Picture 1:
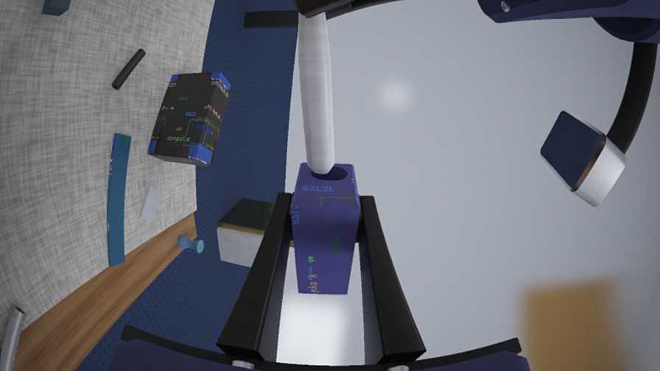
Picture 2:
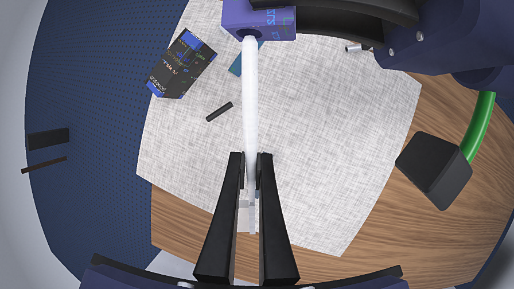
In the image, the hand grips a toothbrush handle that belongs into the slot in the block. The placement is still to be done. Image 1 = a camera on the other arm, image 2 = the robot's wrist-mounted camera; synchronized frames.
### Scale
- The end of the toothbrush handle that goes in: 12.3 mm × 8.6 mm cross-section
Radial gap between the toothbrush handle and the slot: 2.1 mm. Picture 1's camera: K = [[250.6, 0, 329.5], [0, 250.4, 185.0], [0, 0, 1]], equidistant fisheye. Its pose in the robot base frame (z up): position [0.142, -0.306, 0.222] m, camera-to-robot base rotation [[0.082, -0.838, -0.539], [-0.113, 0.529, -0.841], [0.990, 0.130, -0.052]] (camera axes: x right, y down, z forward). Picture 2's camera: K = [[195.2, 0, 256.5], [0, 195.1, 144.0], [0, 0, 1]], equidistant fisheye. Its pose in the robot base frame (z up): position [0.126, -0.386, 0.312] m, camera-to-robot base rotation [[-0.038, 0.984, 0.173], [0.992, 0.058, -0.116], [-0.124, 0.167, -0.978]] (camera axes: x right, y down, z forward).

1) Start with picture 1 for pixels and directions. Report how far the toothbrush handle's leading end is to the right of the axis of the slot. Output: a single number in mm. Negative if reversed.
-4

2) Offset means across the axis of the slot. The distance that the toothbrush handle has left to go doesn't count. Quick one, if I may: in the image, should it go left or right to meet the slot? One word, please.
right

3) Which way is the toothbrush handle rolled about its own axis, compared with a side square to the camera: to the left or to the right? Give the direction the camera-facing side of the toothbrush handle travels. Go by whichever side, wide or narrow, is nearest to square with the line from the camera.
left

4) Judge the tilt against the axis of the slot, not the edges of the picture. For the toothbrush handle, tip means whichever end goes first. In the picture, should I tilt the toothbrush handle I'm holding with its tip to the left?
Yes

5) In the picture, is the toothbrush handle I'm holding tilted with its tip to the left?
No

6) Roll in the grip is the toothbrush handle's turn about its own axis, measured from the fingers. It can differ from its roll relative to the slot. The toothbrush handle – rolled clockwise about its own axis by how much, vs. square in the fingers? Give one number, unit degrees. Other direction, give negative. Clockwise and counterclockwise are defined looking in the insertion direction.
+0.1

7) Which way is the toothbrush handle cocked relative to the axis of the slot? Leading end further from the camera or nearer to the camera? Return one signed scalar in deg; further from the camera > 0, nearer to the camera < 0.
+1.2

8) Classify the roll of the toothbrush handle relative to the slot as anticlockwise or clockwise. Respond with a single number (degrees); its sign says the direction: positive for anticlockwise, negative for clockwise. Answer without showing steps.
-14.3

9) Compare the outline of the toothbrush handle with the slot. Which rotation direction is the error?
Clockwise

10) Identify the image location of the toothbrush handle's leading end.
(321,170)

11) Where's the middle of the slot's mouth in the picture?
(329,172)

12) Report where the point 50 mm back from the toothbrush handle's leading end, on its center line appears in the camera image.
(314,56)

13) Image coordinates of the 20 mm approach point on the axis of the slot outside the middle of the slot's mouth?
(331,130)

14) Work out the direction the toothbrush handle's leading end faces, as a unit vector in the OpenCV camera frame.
[0.04, 0.83, 0.55]

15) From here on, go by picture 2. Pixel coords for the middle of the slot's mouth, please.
(249,34)

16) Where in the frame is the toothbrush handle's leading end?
(249,37)

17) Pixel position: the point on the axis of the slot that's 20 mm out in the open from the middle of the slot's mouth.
(248,70)

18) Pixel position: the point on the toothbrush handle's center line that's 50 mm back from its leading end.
(250,127)

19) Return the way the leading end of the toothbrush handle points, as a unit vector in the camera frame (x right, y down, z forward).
[-0.01, -0.96, -0.28]

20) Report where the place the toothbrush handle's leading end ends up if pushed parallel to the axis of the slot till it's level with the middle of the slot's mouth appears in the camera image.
(249,36)

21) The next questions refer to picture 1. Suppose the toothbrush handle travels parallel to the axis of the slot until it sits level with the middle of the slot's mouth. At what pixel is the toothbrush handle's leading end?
(321,171)

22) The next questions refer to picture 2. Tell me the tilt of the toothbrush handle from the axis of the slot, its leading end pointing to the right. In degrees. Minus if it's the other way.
-2.4

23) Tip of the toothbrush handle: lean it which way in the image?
Right

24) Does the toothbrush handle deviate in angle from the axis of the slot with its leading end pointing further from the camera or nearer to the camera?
nearer

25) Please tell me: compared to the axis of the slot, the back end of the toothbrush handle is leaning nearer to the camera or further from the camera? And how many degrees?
further, 3.9 degrees
